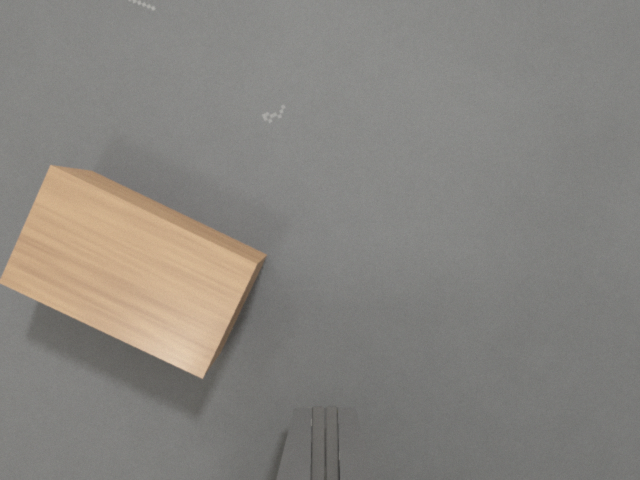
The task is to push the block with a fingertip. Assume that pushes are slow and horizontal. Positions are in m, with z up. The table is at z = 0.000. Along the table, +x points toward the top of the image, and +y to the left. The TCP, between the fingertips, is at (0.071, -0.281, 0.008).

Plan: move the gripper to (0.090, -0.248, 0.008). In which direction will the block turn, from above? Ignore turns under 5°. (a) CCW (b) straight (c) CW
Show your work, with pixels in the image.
The push goes from (324, 417) to (161, 320).
In the image, it goes mostly left.
The center of mass is at (143, 267).
The push's line passes below the center of mass.
Pushing left, below the center of mass, turns it clockwise.
Answer: c

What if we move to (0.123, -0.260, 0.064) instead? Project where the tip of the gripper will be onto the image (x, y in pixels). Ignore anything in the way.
(71, 80)

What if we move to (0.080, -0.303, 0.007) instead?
(436, 367)
